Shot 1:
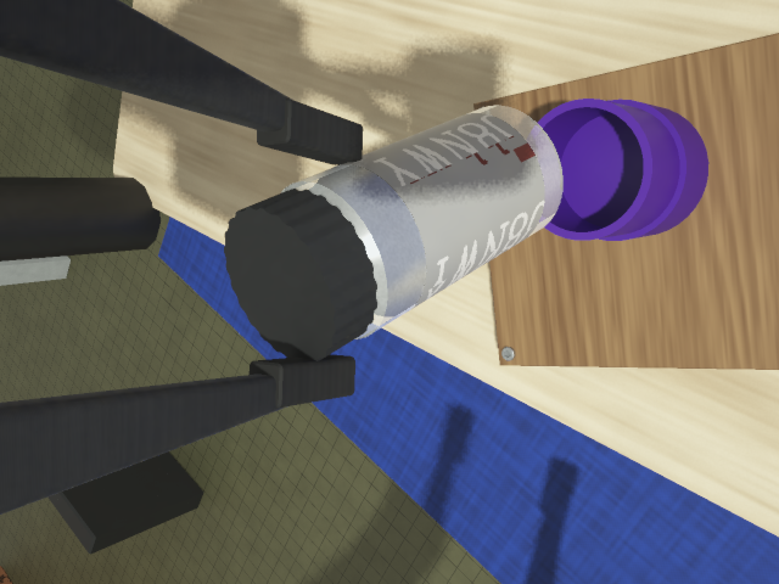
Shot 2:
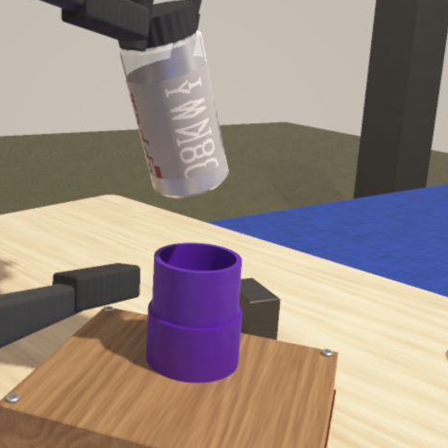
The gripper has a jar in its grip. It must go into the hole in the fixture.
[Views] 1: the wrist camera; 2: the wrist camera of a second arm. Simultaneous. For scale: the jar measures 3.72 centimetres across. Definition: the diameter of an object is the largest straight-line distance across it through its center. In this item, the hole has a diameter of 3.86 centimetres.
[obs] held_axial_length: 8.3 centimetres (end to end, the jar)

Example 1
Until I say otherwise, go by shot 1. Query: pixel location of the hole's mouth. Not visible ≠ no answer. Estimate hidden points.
(581, 170)
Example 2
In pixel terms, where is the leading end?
(508, 170)
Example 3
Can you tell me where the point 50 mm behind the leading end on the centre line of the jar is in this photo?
(385, 232)
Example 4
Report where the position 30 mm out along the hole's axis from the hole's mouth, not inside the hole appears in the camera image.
(539, 169)
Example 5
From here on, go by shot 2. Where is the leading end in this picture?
(191, 181)
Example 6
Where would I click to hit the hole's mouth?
(197, 256)
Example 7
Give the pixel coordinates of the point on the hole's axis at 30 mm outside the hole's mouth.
(201, 198)
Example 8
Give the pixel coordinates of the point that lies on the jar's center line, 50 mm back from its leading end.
(169, 83)
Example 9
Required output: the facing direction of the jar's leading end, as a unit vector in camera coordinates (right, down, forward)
[0.22, 0.89, 0.41]
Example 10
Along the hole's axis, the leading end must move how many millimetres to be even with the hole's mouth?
38 mm
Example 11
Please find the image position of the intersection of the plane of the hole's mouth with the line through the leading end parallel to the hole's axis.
(187, 254)
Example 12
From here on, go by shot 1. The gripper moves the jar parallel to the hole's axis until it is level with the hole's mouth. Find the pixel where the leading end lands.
(564, 171)
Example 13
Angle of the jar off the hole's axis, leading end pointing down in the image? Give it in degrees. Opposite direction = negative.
-17
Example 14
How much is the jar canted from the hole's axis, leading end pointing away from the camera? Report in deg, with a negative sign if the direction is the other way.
-8
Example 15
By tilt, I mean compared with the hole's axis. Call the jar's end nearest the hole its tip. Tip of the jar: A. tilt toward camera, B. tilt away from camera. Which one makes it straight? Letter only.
B
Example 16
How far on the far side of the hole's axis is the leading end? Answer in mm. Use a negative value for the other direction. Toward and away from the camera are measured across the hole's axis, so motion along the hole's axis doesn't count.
6
